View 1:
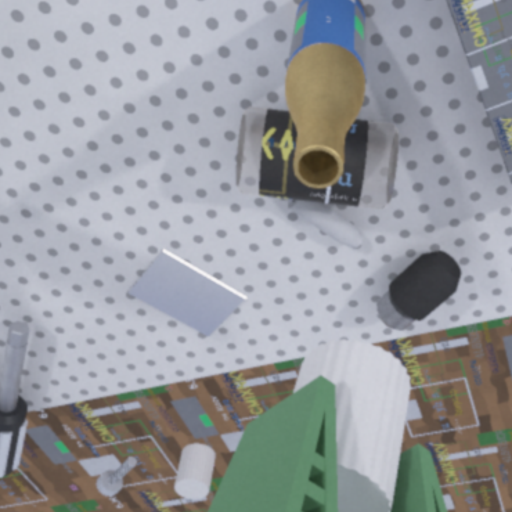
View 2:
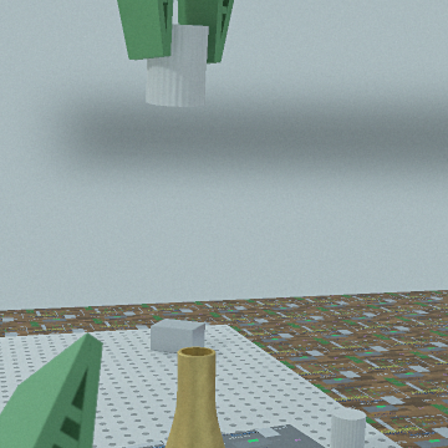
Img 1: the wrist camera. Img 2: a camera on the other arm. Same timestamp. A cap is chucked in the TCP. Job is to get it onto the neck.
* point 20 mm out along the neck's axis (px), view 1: x=314, y=211
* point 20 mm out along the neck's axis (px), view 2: x=197, y=293
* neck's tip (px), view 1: x=318, y=167
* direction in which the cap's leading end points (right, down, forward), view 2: [-0.05, 0.93, 0.36]
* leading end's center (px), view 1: x=355, y=378
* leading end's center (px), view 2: x=175, y=103
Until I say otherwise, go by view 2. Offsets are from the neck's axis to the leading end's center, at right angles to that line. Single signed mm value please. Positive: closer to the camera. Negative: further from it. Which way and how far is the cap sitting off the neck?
-10.5
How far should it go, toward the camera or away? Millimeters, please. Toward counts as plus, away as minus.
+10.5 mm
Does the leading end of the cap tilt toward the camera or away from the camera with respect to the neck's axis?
away
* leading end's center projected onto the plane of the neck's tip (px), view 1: x=358, y=140
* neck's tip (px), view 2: x=196, y=351
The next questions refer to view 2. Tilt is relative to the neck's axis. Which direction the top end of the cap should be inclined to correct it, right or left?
It should be inclined to the left.
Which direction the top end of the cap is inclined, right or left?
It is inclined to the right.
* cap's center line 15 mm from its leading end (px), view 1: x=339, y=448
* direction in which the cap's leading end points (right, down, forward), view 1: [0.18, -0.66, 0.73]
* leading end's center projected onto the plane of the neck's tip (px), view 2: x=173, y=343
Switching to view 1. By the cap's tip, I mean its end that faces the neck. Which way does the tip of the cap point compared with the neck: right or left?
Right
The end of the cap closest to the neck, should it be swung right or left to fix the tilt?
It should be swung left.
